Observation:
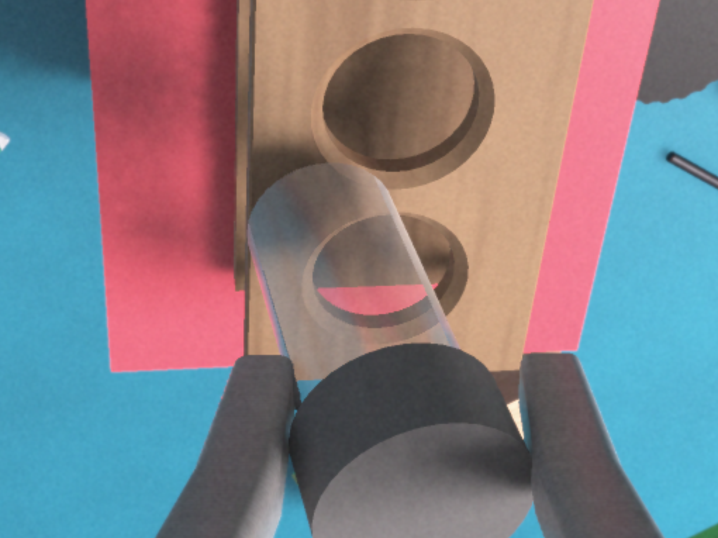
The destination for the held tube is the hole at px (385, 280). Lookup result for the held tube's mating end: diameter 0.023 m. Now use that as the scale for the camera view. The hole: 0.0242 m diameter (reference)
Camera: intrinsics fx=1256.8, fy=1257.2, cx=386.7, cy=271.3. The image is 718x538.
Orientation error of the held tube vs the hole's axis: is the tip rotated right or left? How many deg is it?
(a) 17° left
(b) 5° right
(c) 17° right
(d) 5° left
d
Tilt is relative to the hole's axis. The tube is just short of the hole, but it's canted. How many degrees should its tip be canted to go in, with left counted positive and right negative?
-5°
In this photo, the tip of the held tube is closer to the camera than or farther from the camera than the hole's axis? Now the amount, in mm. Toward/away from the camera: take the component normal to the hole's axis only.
Closer, 19.4 mm
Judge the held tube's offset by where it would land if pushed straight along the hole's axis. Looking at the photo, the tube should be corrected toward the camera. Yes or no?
No
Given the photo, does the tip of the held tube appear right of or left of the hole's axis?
Left
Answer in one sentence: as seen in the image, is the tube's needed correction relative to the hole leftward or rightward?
Its needed correction is rightward.
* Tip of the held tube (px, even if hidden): (320, 222)
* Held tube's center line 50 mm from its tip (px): (407, 456)
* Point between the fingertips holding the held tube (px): (406, 385)
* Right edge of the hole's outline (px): (456, 264)
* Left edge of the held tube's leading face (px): (255, 241)
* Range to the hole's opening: 20.9 cm
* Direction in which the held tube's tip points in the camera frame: [-0.25, -0.60, 0.76]
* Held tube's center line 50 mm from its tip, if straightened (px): (369, 463)
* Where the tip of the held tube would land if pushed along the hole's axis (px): (315, 199)
